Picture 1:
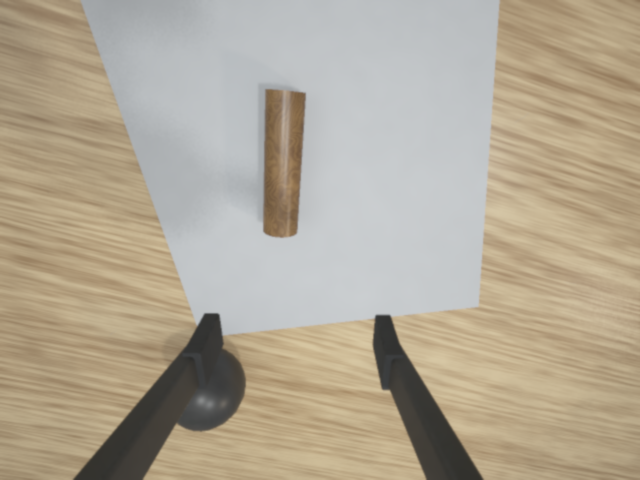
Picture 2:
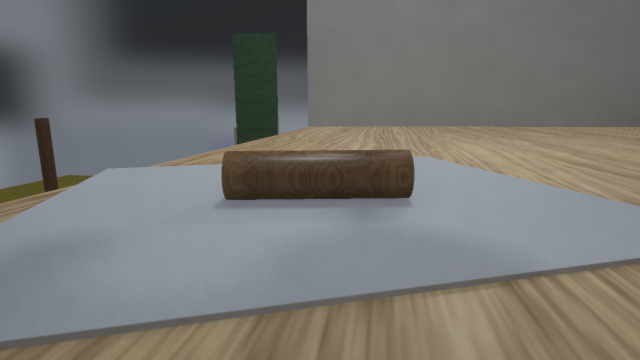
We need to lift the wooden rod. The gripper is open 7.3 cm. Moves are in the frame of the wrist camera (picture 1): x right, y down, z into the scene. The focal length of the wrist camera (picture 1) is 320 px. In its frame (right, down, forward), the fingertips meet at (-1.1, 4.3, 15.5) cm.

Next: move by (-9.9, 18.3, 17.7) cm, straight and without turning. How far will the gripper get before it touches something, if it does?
All the way

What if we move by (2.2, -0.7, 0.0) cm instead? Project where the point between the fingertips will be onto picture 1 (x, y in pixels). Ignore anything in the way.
(343, 314)

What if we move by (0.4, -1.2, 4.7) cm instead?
(309, 290)
